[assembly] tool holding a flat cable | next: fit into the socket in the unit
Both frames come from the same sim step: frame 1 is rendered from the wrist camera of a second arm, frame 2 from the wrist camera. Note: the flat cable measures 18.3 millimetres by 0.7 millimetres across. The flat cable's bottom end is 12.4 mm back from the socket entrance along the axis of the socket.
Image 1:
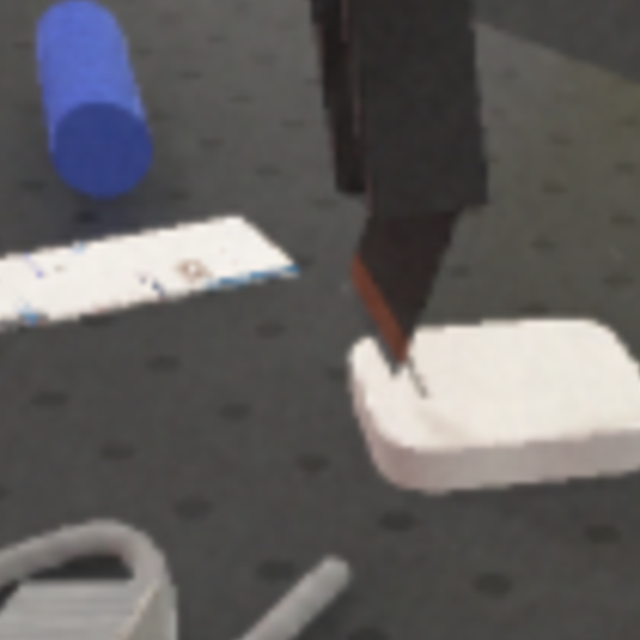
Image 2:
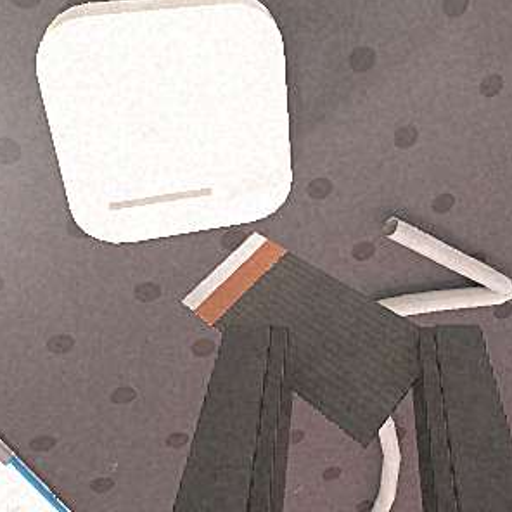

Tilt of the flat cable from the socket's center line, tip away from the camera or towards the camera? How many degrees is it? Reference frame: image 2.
away, 10°
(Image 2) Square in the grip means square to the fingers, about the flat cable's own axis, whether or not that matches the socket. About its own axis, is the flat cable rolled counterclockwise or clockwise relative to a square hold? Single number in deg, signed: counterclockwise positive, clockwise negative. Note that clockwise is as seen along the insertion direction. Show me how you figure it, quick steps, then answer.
Across its tip, its midline runs from [182, 302] to [255, 233]
Square in the fingers, that would run from [177, 285] to [259, 249]
So it's rolled about 25° counterclockwise
So: 25
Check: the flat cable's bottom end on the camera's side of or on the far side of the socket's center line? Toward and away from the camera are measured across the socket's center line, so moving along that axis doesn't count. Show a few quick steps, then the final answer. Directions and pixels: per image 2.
Image 2: tip at [220, 266], socket at [161, 199]
Image 1: tip at [371, 334], socket at [413, 371]
Let g be the gap along the axis, d the offset away from image 2's camera, and s the offset to the right in image 2
s ≈ 10.1 mm
In image 2 it looks 13.0 mm out along the axis: 0.56 g + 0.83 d - 0.06 s = 13.0
In image 1 it looks 6.0 mm out along the axis: 0.89 g - 0.06 d - 0.45 s = 6.0
Solving: g = 12.4 mm, d = 8.0 mm
So: far side
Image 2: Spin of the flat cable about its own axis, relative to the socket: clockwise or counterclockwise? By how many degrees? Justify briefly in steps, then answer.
Across its tip, its midline runs from [182, 302] to [255, 233]
Matched to the socket, that would run from [177, 290] to [259, 245]
So it's rolled about 19° counterclockwise
So: counterclockwise, 19°
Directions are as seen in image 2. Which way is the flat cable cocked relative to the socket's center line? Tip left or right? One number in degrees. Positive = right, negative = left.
-29
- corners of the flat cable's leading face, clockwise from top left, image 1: [344, 290], [348, 289], [398, 378], [394, 380]
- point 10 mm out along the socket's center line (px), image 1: [413, 318]
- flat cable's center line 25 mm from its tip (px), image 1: [404, 236]
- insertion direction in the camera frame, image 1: [-0.04, 0.83, 0.56]
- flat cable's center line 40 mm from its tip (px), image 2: [374, 370]
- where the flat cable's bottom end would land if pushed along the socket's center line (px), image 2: [215, 227]
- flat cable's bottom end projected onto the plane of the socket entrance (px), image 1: [372, 402]
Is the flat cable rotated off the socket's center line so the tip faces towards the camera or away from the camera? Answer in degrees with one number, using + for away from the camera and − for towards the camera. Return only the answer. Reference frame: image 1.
28
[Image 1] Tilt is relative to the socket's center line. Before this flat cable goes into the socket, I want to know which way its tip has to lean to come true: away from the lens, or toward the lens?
Toward the lens
